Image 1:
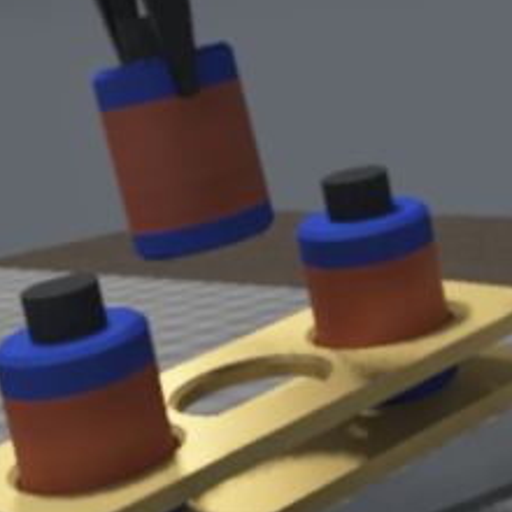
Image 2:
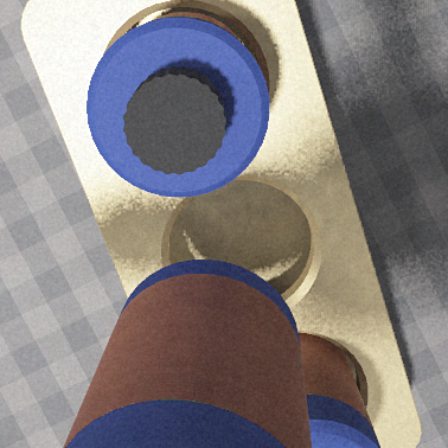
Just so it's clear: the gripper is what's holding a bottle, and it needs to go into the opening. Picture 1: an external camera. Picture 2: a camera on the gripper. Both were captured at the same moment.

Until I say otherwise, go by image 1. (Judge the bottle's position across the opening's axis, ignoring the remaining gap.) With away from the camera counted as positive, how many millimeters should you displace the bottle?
-9.3 mm
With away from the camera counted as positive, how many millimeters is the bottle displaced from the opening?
9.3 mm
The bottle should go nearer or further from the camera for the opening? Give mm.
Nearer, 9.3 mm.
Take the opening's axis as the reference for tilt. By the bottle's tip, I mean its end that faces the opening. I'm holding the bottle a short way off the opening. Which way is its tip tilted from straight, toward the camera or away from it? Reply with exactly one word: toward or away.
toward
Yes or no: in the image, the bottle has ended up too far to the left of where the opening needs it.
Yes
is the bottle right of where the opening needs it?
no
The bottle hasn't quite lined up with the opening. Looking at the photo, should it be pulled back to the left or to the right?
It should be pulled back to the right.
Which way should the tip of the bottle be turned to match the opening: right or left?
Left
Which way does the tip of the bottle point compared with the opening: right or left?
Right
